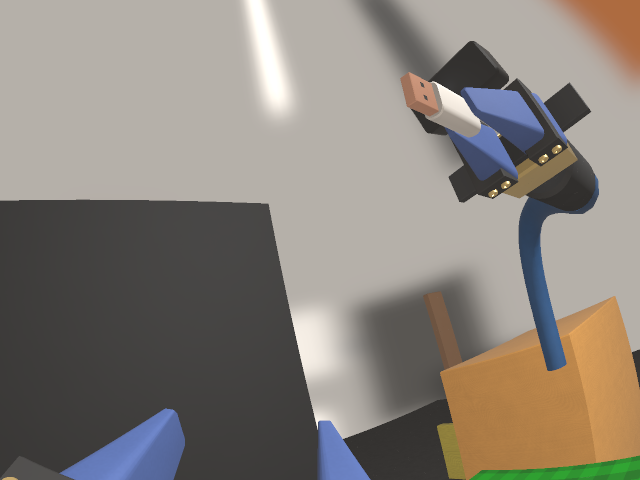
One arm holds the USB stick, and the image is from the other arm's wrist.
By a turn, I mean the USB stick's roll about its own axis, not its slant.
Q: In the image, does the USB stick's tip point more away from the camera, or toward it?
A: Toward
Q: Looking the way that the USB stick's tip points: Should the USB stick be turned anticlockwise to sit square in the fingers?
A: No
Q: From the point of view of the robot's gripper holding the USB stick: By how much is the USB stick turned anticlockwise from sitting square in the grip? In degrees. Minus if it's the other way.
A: 14
